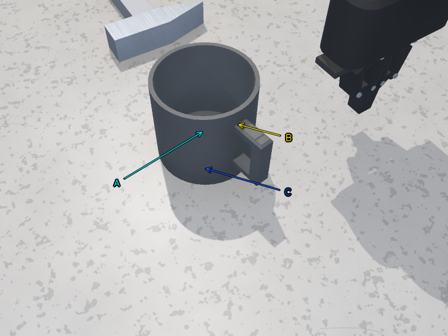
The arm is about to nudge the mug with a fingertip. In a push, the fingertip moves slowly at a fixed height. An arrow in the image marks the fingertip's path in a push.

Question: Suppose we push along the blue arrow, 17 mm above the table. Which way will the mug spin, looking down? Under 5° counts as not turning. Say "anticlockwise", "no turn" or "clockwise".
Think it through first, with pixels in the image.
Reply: The push goes from (279, 189) to (206, 168).
In the image, it goes mostly left.
The center of mass is at (209, 124). Projected to the push's height, it's at (209, 136).
The push's line passes below the center of mass.
Pushing left, below the center of mass, turns it clockwise.
Answer: clockwise
